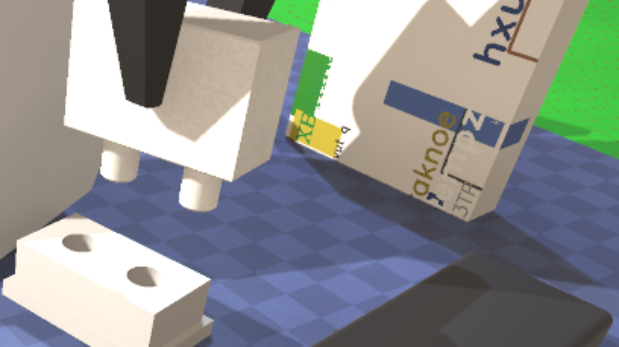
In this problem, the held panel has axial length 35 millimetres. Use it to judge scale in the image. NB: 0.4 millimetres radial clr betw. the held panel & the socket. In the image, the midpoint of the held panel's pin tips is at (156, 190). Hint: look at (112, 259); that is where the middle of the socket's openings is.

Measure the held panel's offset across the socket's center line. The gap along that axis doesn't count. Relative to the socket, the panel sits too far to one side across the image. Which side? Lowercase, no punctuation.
right

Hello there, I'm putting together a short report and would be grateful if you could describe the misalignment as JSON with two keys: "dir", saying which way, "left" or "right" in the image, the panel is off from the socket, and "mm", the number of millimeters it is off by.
{"dir": "right", "mm": 7.3}

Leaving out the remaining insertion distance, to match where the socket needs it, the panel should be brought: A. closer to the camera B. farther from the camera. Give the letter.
B

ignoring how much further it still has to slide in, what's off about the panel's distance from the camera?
it's too close

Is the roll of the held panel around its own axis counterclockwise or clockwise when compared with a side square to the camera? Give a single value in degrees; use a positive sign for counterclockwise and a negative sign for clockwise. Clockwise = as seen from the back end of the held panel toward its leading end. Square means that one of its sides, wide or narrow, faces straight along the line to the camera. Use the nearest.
-29

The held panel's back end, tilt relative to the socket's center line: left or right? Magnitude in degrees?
1° left

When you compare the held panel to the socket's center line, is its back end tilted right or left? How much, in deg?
1° left

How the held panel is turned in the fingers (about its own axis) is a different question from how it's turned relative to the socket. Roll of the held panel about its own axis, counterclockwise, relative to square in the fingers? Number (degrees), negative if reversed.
+9

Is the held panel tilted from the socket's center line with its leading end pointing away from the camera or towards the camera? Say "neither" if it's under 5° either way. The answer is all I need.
neither

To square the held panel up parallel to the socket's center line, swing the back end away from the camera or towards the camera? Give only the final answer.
towards

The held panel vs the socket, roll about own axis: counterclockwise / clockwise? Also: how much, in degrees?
4° counterclockwise

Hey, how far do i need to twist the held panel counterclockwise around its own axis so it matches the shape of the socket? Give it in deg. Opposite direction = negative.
-4
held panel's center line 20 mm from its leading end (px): (172, 92)
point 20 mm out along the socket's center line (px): (123, 177)
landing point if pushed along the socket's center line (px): (142, 275)
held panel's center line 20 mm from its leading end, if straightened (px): (173, 94)
